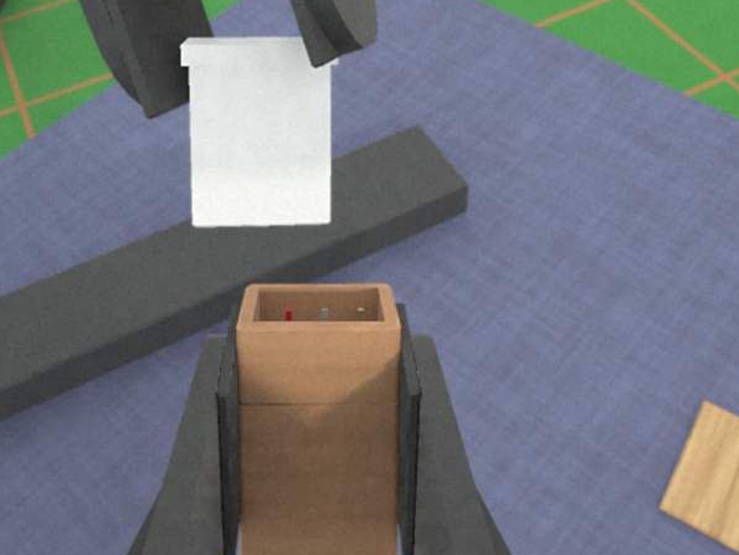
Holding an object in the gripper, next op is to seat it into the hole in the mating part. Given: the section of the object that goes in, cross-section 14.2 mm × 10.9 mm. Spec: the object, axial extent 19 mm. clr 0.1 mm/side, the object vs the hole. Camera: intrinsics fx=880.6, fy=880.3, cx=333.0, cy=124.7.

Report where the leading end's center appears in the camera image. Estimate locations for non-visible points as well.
[261, 212]
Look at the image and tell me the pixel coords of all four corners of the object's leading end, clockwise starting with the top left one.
[198, 201], [321, 198], [329, 224], [193, 227]
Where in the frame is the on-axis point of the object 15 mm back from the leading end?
[259, 76]
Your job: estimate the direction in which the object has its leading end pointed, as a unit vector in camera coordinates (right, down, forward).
[0.00, 0.99, 0.16]
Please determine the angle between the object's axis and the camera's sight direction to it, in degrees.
75 degrees
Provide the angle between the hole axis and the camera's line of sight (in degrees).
70 degrees
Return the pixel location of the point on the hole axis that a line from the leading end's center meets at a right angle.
[318, 207]
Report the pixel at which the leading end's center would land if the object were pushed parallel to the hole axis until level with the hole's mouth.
[262, 310]
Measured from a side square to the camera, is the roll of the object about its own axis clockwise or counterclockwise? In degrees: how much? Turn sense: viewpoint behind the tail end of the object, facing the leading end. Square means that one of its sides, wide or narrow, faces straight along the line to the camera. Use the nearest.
counterclockwise, 1 degree
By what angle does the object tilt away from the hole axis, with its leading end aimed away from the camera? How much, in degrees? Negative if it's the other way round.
+1
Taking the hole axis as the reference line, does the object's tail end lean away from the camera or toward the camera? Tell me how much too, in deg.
toward, 1 degree
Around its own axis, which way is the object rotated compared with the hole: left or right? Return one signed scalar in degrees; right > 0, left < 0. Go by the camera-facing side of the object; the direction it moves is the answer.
+5
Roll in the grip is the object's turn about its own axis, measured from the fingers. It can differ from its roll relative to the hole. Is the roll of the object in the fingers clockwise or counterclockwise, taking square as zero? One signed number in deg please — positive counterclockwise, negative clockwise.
+20
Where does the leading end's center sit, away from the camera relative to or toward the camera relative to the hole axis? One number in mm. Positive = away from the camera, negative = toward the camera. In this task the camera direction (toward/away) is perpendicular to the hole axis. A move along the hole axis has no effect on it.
-2.0
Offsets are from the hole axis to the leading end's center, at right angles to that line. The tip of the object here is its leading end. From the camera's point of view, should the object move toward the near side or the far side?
Toward the far side.
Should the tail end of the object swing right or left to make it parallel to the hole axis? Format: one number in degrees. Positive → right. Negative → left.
0
